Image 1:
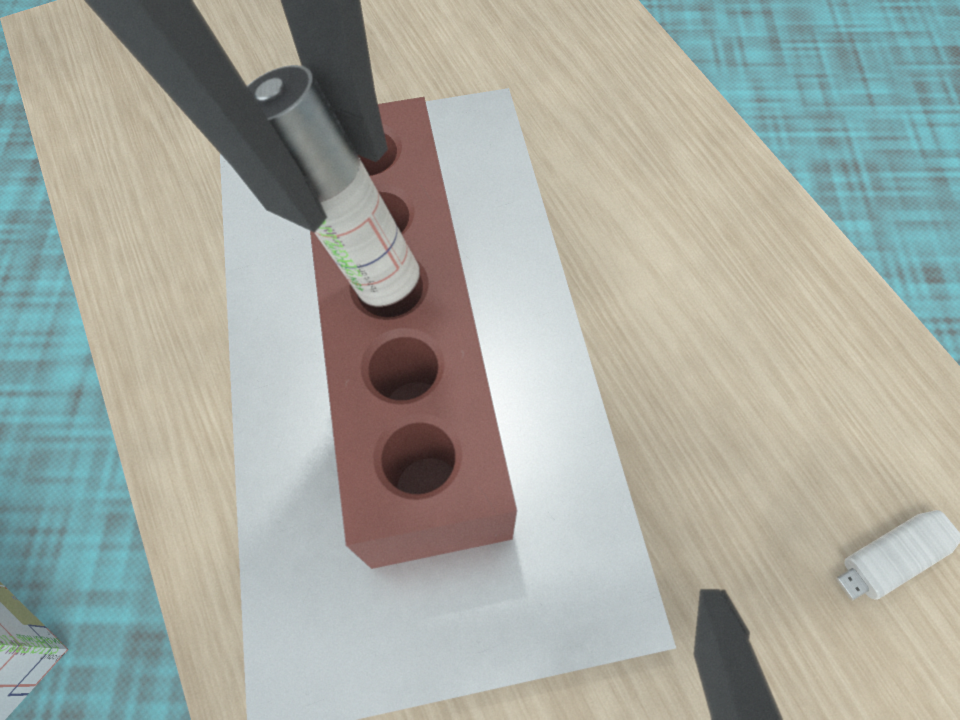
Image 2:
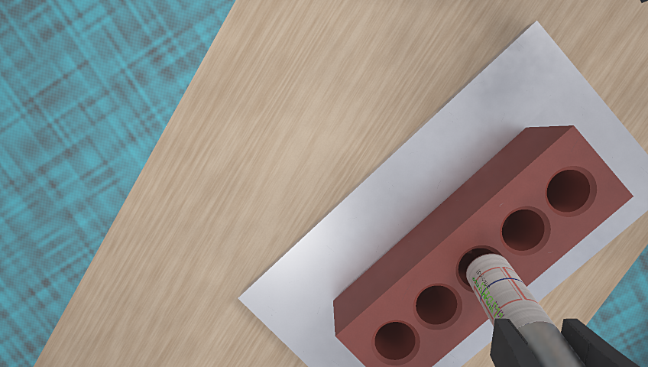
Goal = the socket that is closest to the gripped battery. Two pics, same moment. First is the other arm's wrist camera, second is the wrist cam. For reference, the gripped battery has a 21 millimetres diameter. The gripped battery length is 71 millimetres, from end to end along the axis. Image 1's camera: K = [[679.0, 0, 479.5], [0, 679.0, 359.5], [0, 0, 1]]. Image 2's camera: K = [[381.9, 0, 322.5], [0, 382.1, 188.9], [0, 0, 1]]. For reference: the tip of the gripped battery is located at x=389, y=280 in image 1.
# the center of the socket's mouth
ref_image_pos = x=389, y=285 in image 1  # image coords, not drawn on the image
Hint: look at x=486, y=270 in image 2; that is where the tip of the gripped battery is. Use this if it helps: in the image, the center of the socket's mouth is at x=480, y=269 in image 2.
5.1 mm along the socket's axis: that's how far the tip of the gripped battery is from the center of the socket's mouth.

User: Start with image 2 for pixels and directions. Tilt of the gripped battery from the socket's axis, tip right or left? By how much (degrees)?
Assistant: 1° left
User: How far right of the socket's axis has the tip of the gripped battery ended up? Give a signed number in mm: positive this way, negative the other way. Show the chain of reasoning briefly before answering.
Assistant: Tip at x=486, y=270, socket at x=480, y=269
Gap along the axis ≈ 5.1 mm
Pushed straight in, it lands at x=482, y=266
Its miss has a component of 1.6 px right
Scale that way ≈ 1.96 px/mm
Offset = 1.6 / 1.96 = 0.8 mm
Final answer: 0.8
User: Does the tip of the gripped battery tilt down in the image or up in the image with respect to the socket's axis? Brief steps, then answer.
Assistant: Tip at x=486, y=270
50 mm back along its center line: x=540, y=353
If it were straight, that would be at x=544, y=318
The difference has a component of 38.7 px down in the image
At about 2.52 px/mm, that's 38.7 / 2.52 = 15.4 mm
Its tail end leans asin(15.4 / 50) = 18° that way, so its tip points up in the image
Final answer: Up
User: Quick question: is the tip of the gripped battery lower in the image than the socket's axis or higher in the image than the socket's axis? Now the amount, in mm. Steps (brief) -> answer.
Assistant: Tip at x=486, y=270, socket at x=480, y=269
Gap along the axis ≈ 5.1 mm
Pushed straight in, it lands at x=482, y=266
Its miss has a component of 2.7 px up in the image
Scale that way ≈ 1.89 px/mm
Offset = 2.7 / 1.89 = 1.4 mm
Final answer: 1.4 mm higher
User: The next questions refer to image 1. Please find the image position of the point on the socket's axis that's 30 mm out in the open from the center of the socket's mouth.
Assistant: x=374, y=229
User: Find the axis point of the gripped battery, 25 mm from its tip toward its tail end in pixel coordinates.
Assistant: x=354, y=225
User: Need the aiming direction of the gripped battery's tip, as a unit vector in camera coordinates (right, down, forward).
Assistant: [0.29, 0.53, 0.80]
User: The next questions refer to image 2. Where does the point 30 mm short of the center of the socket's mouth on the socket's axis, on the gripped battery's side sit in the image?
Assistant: x=509, y=293
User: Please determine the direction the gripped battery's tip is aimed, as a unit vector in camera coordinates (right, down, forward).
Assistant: [-0.02, -0.44, 0.90]
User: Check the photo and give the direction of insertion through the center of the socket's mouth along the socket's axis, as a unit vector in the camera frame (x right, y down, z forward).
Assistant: [0.00, -0.14, 0.99]
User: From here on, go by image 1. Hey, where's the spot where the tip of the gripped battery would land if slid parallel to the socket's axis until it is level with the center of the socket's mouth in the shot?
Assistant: x=391, y=288
